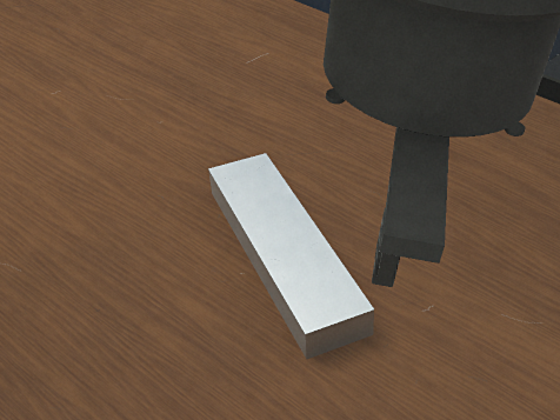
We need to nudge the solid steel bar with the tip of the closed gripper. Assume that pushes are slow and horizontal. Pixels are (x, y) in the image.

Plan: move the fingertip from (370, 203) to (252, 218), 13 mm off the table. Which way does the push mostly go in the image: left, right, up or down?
left

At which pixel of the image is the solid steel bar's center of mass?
(284, 245)

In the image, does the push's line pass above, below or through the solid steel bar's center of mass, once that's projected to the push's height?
Above it

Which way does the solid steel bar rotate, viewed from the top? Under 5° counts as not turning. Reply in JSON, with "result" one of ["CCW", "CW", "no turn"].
{"result": "CCW"}
